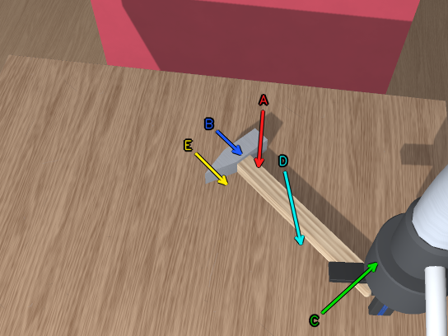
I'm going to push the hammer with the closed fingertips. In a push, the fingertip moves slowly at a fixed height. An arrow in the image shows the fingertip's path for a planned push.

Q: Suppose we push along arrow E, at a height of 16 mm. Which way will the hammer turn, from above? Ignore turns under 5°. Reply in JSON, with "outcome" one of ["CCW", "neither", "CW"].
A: {"outcome": "CCW"}
